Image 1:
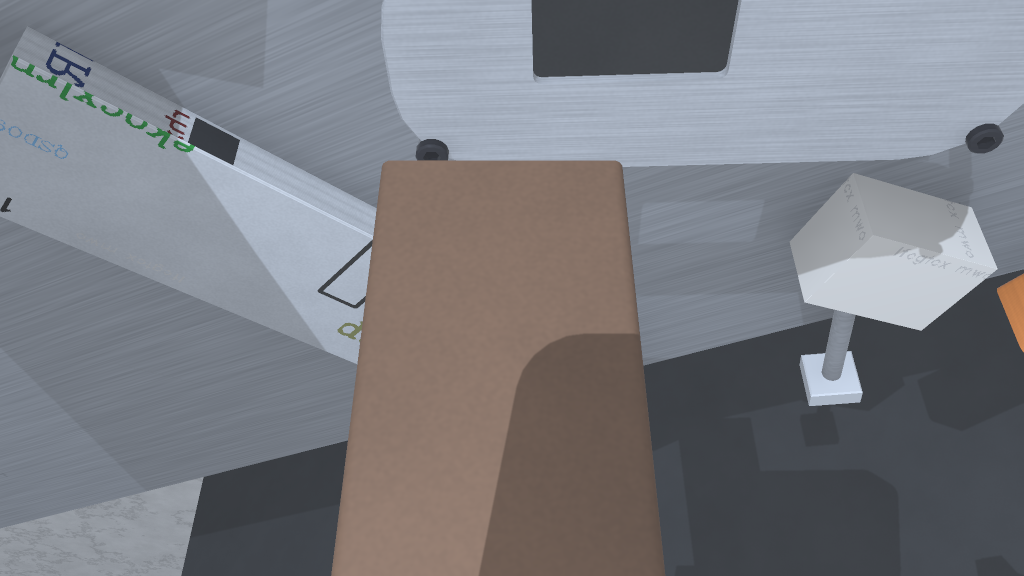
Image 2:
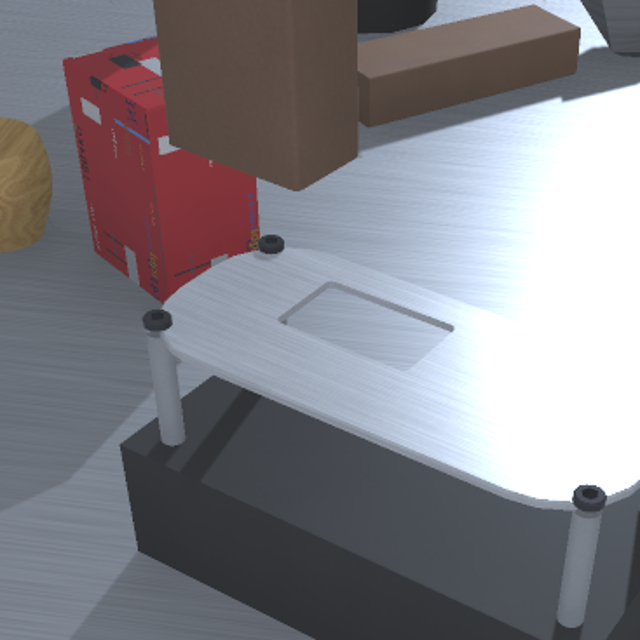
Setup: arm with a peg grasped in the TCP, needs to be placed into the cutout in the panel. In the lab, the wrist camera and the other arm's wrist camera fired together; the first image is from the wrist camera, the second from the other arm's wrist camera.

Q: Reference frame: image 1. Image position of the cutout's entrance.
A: (633, 32)
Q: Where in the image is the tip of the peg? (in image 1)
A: (502, 210)
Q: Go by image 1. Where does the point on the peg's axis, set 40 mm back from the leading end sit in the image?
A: (500, 483)
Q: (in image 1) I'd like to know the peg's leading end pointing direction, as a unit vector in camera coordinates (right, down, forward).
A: [0.00, -0.79, 0.62]
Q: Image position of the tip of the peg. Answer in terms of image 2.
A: (263, 149)
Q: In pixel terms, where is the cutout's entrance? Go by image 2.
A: (366, 323)
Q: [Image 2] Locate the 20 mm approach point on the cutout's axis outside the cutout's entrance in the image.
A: (366, 233)
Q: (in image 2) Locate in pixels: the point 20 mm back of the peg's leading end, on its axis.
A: (257, 40)
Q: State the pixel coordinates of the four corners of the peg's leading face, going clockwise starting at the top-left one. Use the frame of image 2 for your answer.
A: (166, 143), (233, 110), (361, 155), (297, 192)
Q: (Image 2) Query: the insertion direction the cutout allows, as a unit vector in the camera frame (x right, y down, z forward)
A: [-0.05, 0.74, 0.67]
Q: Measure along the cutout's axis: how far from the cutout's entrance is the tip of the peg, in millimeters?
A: 33 mm
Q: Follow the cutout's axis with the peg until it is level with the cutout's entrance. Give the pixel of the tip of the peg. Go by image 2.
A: (273, 301)
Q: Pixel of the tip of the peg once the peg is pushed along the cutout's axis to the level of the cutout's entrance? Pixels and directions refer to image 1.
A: (503, 57)
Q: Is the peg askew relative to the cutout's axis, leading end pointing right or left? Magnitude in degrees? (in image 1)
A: 0.0°
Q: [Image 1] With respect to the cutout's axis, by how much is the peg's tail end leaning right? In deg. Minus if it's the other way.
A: 0.0
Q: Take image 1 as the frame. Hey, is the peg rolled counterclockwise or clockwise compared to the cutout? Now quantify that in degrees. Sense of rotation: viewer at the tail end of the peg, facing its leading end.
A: Clockwise, 2.1°
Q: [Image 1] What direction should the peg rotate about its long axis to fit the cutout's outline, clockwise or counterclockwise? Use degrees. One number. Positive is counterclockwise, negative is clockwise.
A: +2.1
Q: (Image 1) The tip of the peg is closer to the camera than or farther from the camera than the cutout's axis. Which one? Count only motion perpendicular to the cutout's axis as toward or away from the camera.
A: Farther
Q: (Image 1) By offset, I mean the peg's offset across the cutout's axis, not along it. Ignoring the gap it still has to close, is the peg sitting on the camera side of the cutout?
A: No
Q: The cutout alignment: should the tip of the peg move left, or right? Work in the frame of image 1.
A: Right
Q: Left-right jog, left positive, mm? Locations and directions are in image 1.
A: -20 mm
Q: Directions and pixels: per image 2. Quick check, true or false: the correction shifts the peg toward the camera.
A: True
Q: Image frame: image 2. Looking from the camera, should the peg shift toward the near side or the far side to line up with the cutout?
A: Near side
